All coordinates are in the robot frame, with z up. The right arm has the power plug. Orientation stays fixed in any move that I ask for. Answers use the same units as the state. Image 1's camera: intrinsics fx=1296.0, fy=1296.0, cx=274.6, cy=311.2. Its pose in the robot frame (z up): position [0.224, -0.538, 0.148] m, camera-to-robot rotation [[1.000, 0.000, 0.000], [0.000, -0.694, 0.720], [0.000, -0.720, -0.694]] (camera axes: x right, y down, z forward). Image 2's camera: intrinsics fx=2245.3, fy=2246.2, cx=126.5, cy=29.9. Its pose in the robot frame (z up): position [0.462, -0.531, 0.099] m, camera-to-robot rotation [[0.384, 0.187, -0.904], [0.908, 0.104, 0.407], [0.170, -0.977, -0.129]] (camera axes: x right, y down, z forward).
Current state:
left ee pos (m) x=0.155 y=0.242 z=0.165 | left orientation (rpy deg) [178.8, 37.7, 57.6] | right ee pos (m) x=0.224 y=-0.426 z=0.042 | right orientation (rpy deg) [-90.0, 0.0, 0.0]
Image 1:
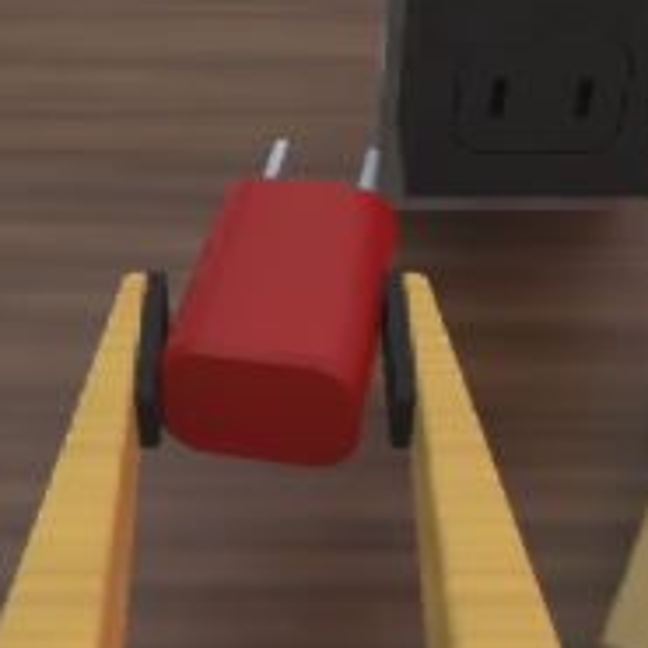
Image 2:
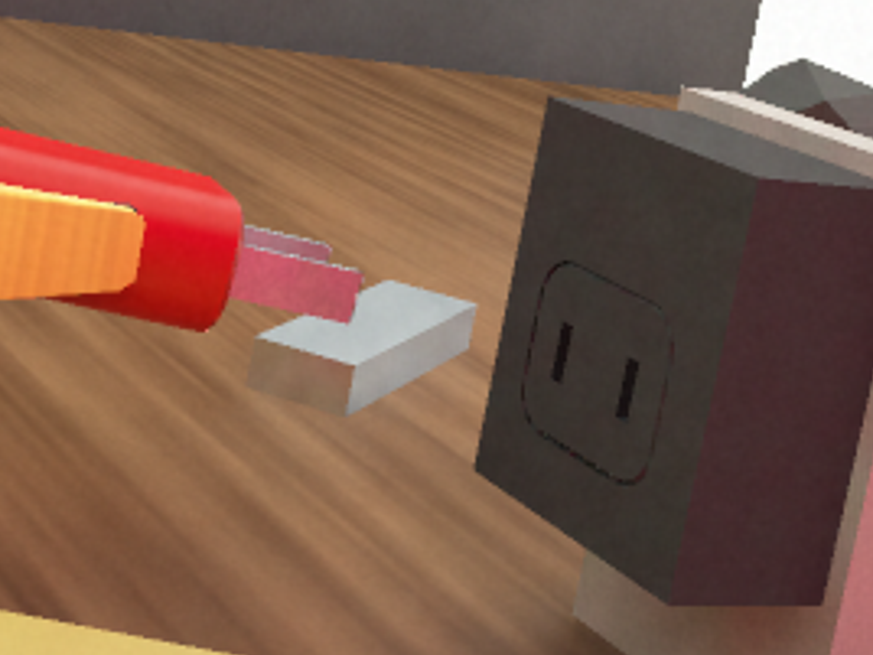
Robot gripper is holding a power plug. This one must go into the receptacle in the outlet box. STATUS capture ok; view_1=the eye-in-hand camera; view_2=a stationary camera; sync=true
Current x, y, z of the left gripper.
x=0.155 y=0.242 z=0.165

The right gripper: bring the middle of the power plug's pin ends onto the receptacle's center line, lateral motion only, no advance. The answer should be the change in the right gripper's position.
x=0.032 y=0.000 z=0.000

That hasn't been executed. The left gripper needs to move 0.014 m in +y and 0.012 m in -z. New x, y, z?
x=0.155 y=0.256 z=0.153
